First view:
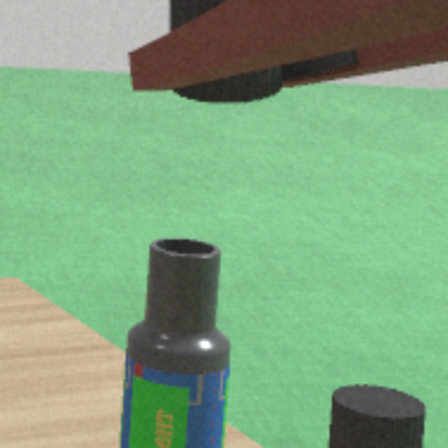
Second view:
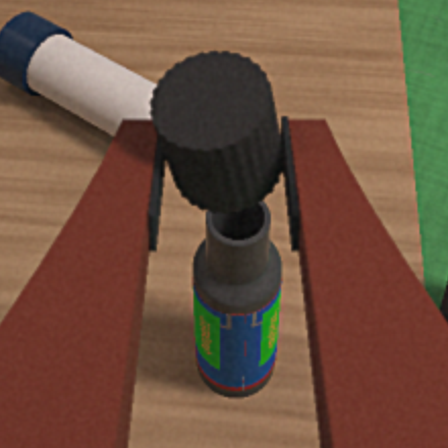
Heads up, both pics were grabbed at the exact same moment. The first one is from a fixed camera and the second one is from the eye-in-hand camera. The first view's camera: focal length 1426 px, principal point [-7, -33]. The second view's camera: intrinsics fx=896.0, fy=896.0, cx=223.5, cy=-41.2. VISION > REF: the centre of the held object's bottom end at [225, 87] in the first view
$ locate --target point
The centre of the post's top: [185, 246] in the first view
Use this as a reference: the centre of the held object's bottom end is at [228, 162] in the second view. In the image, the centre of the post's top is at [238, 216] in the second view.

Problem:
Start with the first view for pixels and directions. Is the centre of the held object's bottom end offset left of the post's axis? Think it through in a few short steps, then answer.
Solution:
Bottom at [225, 87], post at [185, 246]
Gap along the axis ≈ 31.3 mm
Pushed straight on, it lands at [213, 263]
Its miss has a component of 28.9 px right
Scale that way ≈ 5.65 px/mm
Offset = 28.9 / 5.65 = 5.1 mm
So: No
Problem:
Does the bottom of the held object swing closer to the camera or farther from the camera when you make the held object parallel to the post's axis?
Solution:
Closer
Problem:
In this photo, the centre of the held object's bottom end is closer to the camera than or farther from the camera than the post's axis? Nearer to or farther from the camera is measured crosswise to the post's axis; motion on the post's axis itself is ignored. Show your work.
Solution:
The first view: bottom at [225, 87], post at [185, 246]
The second view: bottom at [228, 162], post at [238, 216]
Let g be the gap along the axis, d the offset away from the first view's camera, and s the offset to the right in the first view
s ≈ 5.1 mm
In the first view it looks 27.9 mm out along the axis: 0.97 g + 0.25 d = 27.9
In the second view it looks -1.8 mm across the axis (right is positive): 0.59 d + 0.81 s = -1.8
Solving: g = 31.4 mm, d = -10.1 mm
So: Closer
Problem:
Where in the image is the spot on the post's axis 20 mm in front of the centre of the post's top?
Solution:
[193, 138]
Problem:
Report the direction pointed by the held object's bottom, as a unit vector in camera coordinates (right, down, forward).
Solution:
[0.05, 0.98, 0.20]
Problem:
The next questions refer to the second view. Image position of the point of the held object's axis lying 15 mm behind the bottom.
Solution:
[213, 108]
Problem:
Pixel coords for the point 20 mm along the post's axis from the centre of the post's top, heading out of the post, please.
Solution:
[239, 152]
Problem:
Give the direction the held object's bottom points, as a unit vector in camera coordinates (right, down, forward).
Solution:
[0.16, 0.72, 0.68]
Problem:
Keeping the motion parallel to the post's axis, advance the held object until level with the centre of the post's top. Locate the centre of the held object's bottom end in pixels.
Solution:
[227, 266]
